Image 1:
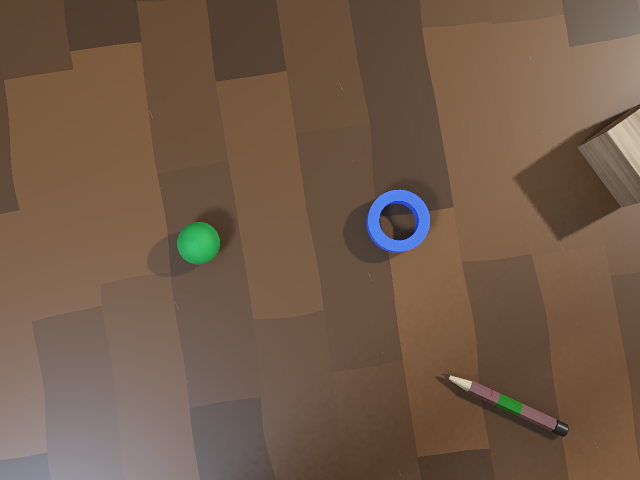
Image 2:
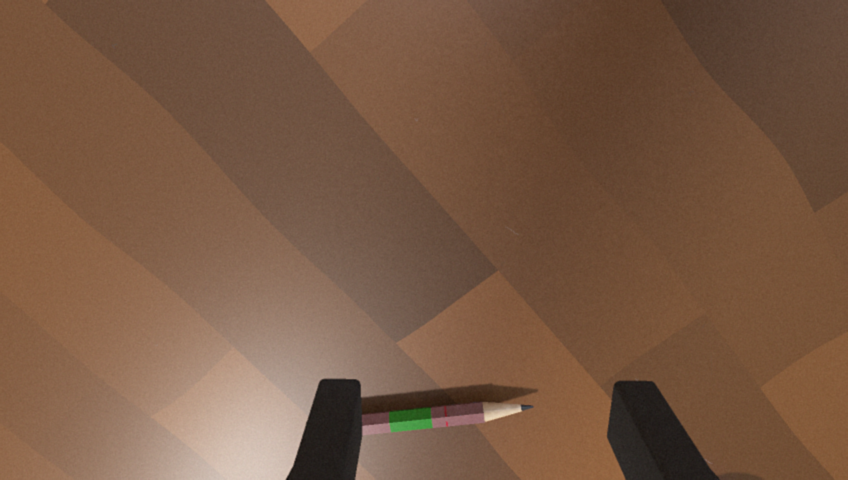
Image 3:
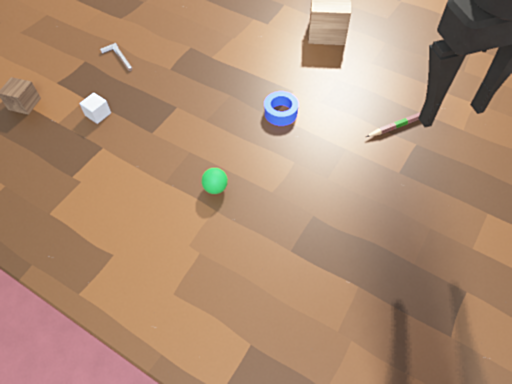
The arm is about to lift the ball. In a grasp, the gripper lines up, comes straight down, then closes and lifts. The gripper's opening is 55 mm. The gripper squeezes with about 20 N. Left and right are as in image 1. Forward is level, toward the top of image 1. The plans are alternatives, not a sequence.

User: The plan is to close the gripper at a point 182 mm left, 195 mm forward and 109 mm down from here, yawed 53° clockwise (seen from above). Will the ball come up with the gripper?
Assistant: Yes.

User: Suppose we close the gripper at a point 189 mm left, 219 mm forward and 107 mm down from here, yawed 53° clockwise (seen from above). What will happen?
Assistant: A finger hits the ball on the way in.

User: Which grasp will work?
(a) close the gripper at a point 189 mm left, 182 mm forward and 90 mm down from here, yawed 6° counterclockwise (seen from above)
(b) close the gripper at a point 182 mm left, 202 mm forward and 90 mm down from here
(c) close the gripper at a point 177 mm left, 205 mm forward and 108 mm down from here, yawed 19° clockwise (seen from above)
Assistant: (c)

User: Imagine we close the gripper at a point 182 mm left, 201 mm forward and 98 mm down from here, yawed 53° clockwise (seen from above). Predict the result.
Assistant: It slips out of the fingers as they lift.

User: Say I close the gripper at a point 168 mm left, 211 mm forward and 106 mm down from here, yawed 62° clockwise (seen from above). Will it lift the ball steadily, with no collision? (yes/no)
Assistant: no

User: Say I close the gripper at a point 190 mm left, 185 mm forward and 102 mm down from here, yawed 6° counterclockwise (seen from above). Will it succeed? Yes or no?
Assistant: No

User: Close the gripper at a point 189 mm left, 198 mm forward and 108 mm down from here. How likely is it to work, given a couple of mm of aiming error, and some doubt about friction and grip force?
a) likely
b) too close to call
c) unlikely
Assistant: a
